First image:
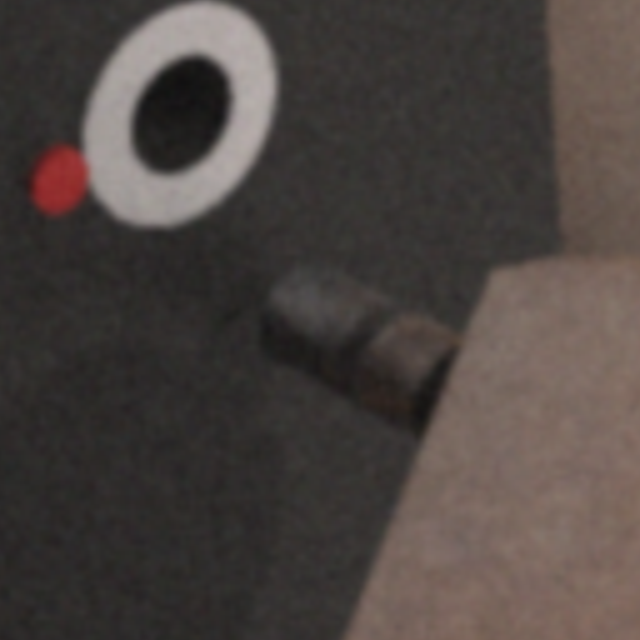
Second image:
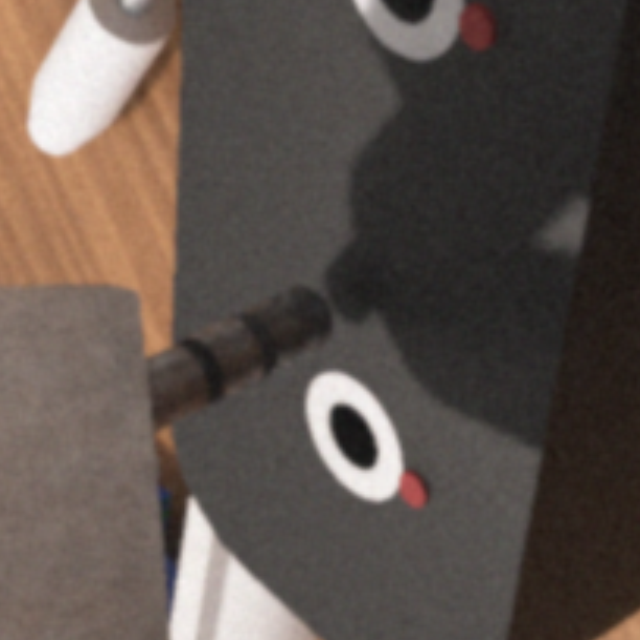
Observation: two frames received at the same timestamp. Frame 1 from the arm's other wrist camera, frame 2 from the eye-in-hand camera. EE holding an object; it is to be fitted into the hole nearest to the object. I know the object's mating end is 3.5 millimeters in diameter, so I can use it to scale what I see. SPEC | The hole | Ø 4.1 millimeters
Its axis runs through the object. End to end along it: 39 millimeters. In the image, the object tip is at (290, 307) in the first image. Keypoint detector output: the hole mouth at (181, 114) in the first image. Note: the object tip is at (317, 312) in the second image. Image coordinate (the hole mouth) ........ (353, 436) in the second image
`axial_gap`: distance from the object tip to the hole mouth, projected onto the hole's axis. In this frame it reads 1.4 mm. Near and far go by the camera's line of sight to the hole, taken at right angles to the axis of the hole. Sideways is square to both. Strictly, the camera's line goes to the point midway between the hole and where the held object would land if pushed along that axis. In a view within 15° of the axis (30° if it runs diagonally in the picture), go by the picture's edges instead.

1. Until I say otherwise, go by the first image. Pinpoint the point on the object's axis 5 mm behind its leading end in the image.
(394, 363)

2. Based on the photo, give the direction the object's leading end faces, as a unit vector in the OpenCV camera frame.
[-0.78, -0.34, 0.53]

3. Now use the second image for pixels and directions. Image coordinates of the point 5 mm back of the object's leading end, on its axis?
(243, 348)

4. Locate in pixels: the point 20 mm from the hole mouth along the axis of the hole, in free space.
(52, 601)

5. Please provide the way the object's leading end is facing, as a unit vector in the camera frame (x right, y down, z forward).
[0.80, -0.35, 0.49]

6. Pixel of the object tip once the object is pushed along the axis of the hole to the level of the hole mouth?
(337, 301)

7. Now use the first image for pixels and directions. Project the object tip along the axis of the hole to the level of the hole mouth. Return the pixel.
(262, 292)

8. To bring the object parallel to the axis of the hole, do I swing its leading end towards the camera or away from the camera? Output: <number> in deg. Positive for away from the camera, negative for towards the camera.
0

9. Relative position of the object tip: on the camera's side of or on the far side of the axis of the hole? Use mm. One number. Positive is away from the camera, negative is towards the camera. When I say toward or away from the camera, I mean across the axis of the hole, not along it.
+7.2

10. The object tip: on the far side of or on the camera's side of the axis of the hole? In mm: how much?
Far side, 7.2 mm

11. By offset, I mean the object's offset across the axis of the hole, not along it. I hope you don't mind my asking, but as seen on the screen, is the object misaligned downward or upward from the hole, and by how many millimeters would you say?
Downward, 3.8 mm

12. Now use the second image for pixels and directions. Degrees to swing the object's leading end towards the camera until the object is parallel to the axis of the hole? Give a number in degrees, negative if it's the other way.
0
